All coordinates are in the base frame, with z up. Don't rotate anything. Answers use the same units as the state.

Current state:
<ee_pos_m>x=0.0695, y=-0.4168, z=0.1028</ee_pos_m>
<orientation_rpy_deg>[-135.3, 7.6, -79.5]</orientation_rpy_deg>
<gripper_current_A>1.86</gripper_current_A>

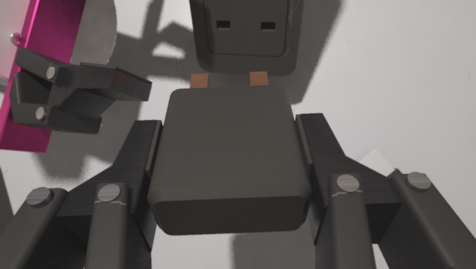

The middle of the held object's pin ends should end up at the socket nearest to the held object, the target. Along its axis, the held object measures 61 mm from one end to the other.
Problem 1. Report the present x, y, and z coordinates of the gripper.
x=0.0695, y=-0.4168, z=0.1028
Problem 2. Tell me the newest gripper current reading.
1.86 A
